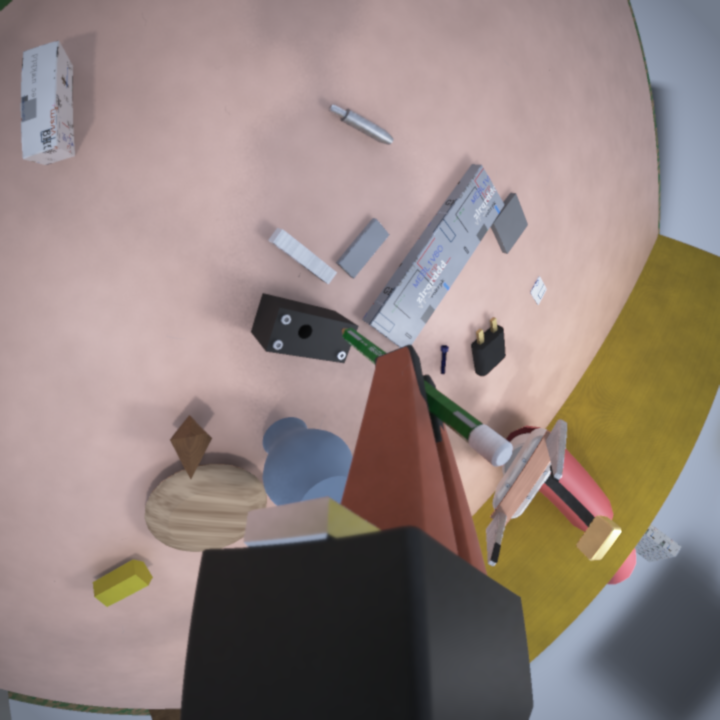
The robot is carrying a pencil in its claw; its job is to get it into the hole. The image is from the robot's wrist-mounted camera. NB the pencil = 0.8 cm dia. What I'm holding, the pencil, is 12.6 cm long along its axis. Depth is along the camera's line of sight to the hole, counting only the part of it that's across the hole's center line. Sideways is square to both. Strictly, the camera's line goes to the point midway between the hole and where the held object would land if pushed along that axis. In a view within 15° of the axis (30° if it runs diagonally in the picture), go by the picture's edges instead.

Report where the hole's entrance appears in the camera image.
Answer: (305, 331)
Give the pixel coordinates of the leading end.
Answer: (342, 329)
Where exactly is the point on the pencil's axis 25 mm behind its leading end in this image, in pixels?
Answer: (359, 342)
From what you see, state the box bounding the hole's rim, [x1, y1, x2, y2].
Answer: [297, 324, 312, 339]
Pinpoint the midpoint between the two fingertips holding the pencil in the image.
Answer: (406, 372)
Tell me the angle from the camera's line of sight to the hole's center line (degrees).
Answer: 32.8°
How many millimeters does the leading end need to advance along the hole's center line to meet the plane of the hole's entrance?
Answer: 13.3 mm
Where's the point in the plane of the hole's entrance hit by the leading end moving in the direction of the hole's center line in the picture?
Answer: (331, 321)
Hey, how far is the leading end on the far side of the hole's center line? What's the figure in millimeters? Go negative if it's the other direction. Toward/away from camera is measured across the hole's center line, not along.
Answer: +9.9
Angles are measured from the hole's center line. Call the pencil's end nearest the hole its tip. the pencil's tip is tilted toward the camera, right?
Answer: no
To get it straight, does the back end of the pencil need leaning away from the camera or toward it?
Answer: Away from the camera
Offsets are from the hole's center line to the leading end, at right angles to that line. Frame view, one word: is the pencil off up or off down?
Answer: up
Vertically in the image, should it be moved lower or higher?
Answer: Lower
